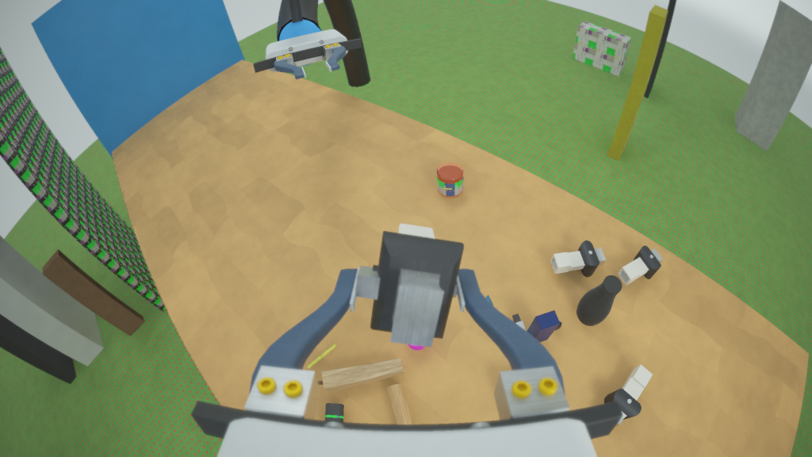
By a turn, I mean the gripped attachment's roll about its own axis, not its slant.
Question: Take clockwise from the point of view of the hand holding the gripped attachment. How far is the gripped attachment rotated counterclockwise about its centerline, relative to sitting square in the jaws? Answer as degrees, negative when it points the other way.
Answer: -9
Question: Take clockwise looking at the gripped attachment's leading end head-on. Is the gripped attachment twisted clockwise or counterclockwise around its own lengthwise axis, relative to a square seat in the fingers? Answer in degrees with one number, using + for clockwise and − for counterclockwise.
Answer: -9
